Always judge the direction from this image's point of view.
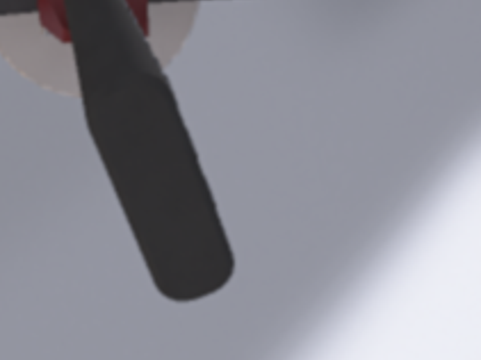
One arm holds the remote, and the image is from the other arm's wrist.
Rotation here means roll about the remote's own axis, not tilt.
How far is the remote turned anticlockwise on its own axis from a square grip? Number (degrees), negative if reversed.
+18
